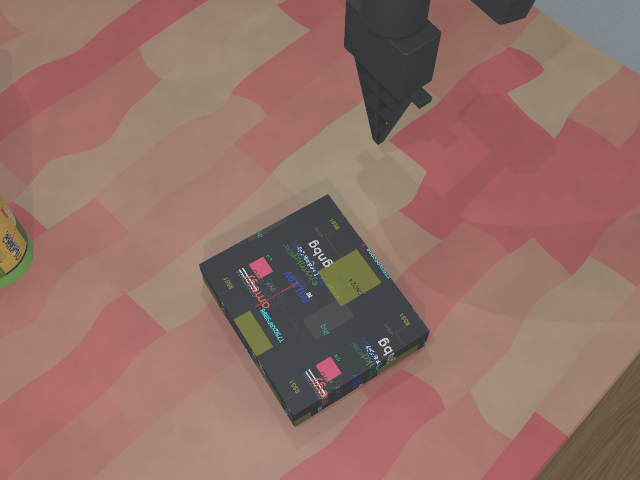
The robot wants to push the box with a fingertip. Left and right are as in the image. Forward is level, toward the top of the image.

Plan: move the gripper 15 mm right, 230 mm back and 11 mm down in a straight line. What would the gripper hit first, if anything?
The box
